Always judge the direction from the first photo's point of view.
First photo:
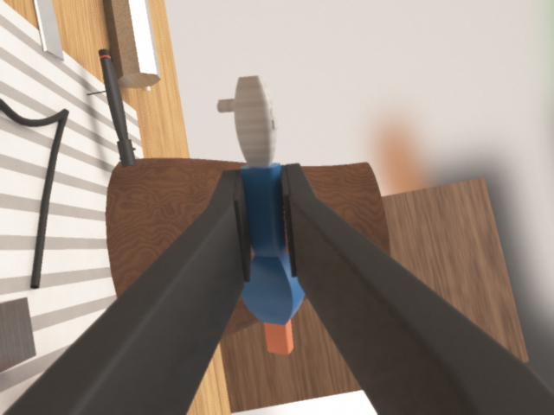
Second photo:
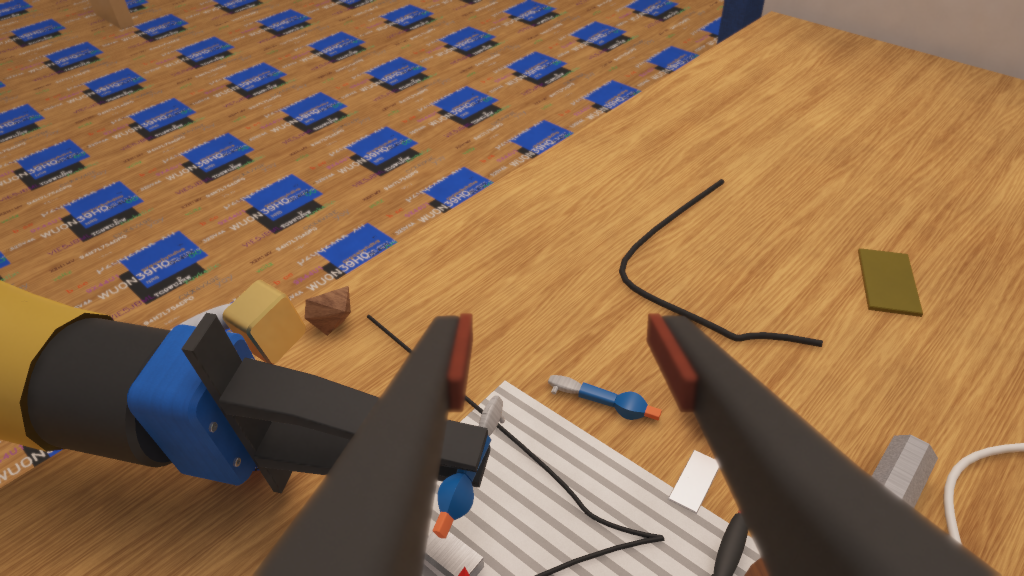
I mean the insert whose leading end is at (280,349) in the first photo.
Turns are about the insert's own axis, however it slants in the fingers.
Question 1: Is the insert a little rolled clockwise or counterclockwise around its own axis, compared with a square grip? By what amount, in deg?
clockwise, 25°

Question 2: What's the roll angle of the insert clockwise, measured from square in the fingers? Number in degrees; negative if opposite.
25
